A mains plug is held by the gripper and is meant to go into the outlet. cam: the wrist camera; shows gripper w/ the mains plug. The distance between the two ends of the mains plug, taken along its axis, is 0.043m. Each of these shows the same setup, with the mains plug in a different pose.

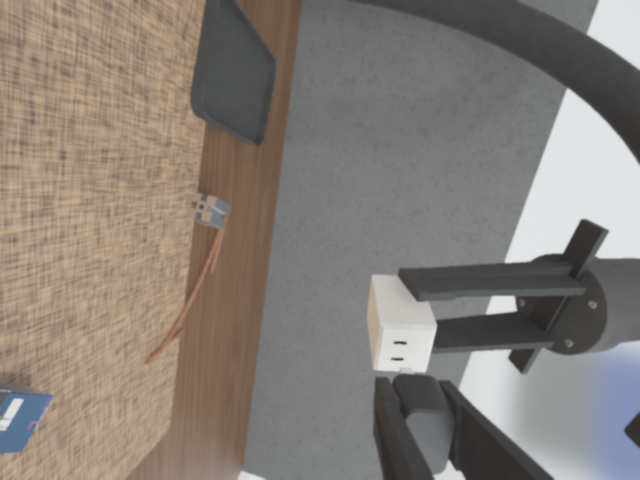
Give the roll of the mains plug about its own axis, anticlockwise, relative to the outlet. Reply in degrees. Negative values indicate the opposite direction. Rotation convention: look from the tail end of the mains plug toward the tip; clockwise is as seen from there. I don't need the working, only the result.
-4
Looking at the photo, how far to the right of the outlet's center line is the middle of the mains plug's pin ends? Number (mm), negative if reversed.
-0.5
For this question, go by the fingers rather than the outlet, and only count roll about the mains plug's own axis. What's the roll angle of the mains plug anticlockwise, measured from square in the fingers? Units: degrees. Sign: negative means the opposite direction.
-3
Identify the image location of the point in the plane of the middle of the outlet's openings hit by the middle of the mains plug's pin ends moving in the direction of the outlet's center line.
[398, 353]
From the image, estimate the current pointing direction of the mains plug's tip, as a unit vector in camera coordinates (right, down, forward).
[0.02, -0.24, 0.97]

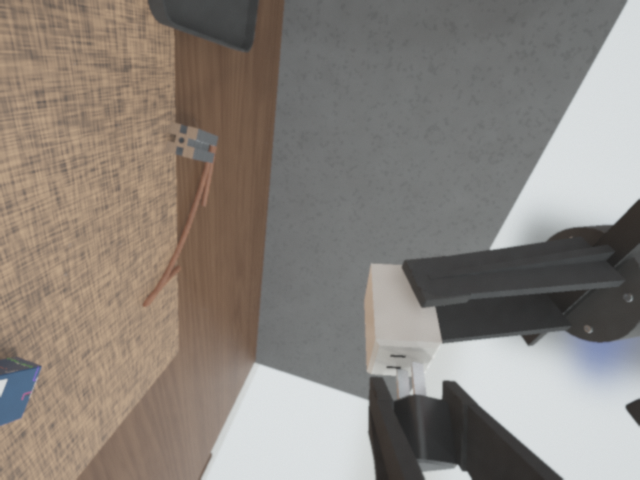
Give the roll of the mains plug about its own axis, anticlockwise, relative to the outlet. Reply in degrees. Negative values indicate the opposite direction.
-23
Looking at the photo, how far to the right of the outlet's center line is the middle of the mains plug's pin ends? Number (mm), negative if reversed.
6.3
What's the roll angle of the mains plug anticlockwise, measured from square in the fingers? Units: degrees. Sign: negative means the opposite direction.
-23
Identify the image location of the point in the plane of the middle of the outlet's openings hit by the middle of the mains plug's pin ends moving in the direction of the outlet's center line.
[409, 364]
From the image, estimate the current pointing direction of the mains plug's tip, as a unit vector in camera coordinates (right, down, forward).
[0.07, -0.78, 0.62]

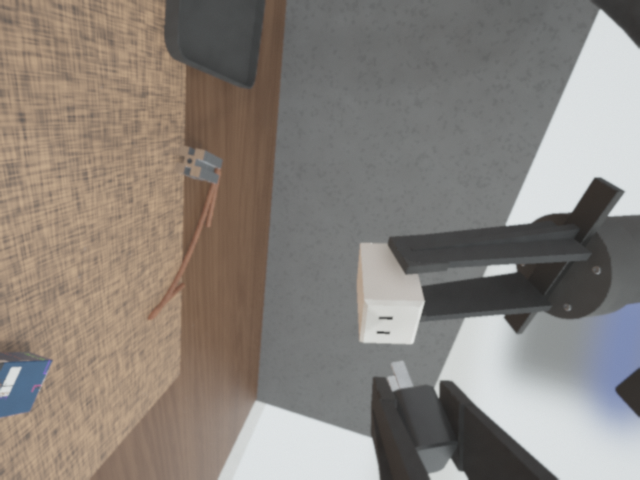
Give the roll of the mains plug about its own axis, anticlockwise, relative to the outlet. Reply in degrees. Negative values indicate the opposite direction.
-1
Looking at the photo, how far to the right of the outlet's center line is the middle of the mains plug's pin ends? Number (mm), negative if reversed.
2.5
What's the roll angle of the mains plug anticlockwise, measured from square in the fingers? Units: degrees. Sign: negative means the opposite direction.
0
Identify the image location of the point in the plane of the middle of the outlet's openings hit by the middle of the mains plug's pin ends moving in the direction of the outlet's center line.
[390, 334]
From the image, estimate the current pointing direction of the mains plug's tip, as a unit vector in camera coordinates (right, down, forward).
[-0.16, -0.62, 0.77]
